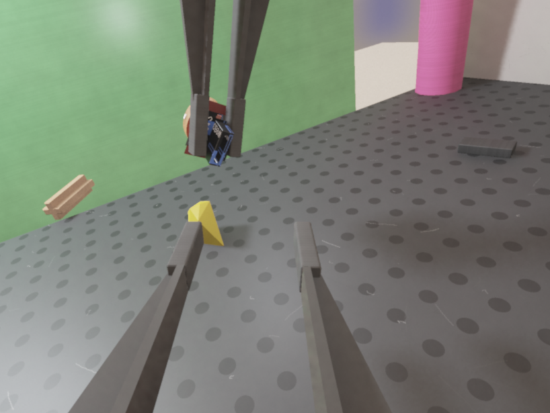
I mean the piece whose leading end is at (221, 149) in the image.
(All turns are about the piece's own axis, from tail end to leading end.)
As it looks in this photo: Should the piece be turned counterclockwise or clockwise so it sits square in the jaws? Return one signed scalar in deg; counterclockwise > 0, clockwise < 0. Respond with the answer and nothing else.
12
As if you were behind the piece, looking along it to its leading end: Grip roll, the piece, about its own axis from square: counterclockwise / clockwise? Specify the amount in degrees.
counterclockwise, 12°
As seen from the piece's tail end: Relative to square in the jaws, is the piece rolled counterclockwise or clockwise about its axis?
counterclockwise
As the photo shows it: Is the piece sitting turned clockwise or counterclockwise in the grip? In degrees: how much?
clockwise, 12°
